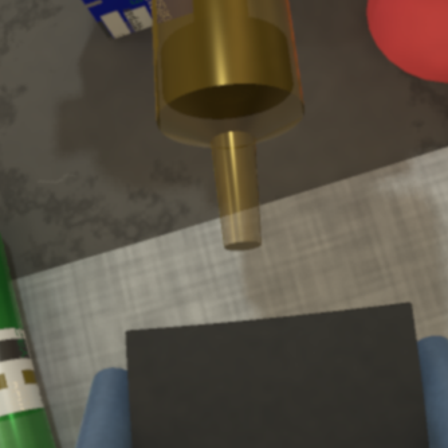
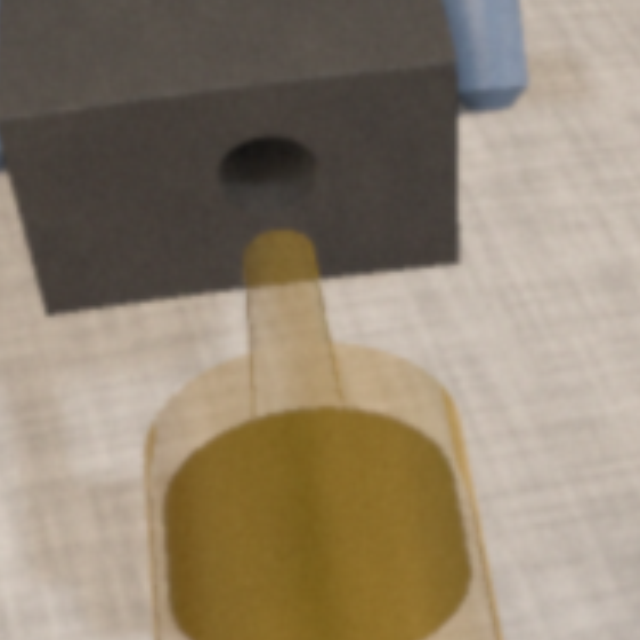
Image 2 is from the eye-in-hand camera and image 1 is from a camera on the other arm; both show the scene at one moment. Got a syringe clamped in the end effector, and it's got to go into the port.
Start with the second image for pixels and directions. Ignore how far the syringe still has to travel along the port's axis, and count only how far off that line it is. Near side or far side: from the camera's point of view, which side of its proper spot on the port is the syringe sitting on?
Near side
